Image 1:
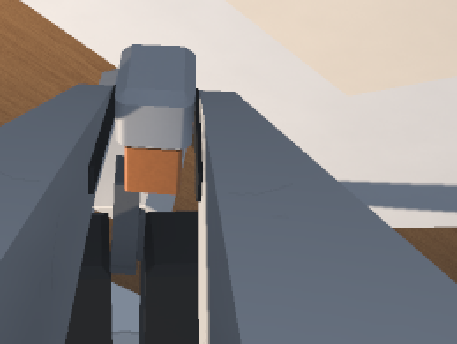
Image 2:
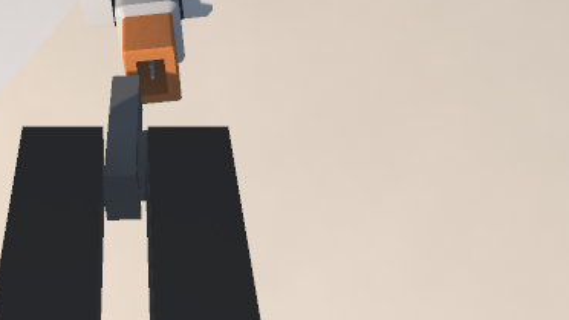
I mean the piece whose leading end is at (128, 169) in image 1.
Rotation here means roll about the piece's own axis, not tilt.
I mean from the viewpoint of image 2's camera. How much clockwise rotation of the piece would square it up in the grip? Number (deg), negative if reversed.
5
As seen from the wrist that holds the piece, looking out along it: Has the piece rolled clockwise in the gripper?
No
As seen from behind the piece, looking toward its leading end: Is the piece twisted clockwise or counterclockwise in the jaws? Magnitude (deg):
Counterclockwise, 5°
